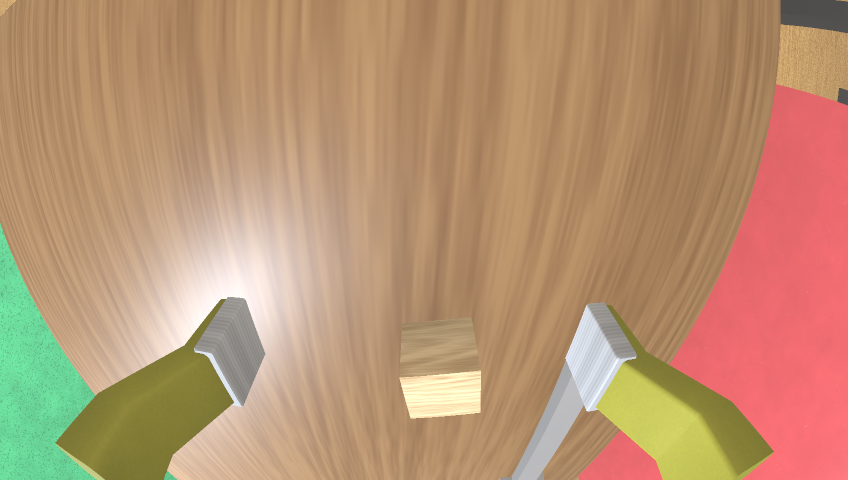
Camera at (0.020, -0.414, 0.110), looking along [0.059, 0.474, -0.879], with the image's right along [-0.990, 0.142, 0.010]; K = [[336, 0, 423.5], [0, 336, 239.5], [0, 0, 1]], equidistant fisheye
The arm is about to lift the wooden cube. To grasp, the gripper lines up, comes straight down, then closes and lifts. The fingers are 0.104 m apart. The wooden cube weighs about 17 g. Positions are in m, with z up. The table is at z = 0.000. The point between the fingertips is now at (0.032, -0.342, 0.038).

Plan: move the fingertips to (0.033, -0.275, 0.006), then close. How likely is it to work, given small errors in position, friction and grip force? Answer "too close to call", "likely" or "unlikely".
too close to call

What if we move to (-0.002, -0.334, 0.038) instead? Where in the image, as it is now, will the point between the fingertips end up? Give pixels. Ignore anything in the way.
(525, 340)

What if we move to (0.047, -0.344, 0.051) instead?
(361, 369)

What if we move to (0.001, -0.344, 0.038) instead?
(518, 318)
